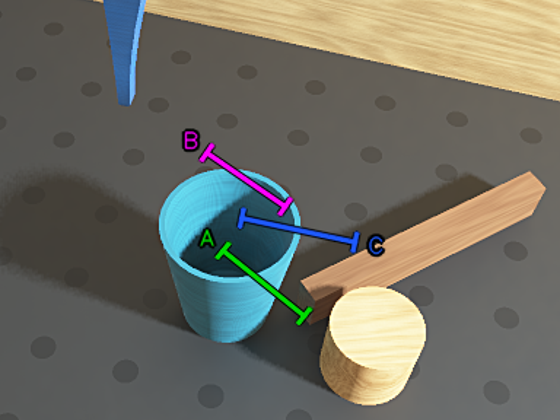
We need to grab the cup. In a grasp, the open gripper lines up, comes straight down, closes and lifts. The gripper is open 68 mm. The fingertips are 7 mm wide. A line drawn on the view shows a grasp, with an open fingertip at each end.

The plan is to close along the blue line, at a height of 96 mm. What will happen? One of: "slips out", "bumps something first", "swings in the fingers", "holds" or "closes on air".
closes on air
